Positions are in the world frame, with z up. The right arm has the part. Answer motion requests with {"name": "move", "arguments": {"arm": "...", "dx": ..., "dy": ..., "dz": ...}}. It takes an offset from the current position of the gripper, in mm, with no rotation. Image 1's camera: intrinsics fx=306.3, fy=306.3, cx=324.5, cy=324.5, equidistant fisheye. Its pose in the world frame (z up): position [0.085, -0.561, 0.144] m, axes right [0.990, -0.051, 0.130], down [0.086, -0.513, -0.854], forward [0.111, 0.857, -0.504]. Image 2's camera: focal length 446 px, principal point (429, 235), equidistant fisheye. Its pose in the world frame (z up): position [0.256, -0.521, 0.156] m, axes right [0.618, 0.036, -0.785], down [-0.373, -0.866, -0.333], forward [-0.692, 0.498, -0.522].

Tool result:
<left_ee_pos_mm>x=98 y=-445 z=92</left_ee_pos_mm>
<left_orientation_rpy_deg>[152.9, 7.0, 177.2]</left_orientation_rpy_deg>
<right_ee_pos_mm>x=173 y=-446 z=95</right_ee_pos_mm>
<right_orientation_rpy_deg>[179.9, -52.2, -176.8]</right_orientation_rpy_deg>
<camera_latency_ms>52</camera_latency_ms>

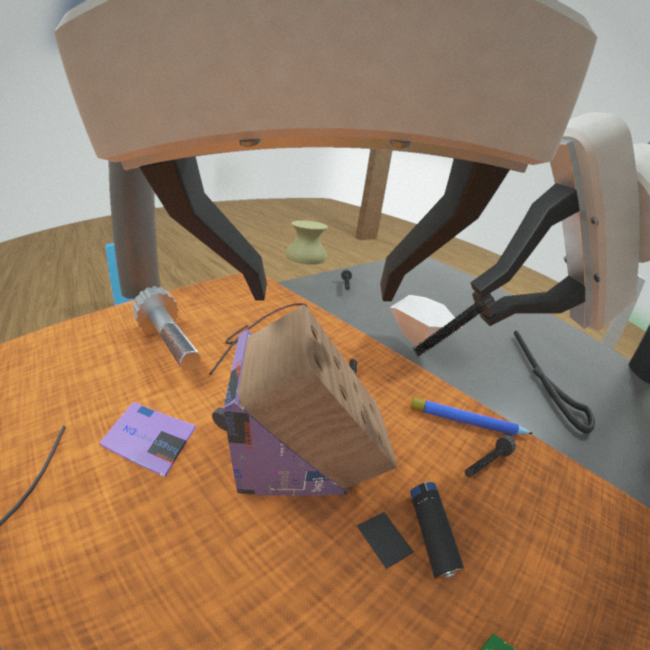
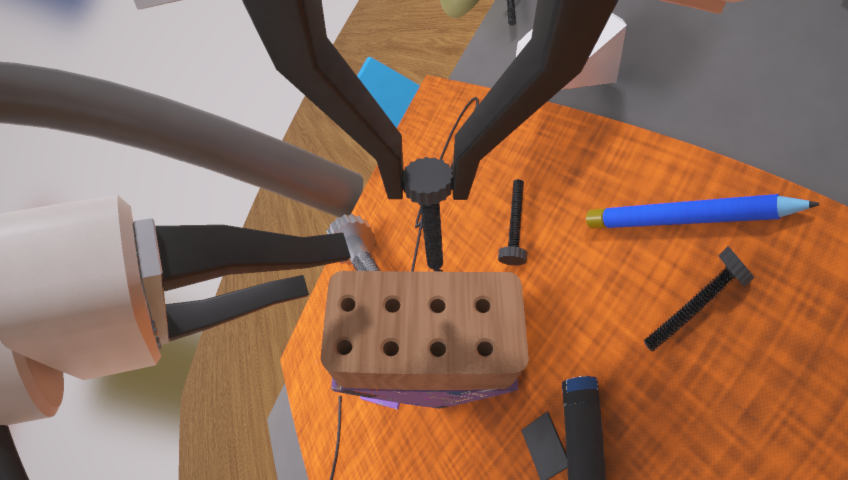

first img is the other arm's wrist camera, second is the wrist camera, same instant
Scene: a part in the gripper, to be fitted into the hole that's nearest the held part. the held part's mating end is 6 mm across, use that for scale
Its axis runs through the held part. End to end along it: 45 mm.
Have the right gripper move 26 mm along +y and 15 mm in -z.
{"name": "move", "arguments": {"arm": "right", "dx": 0, "dy": 26, "dz": -15}}
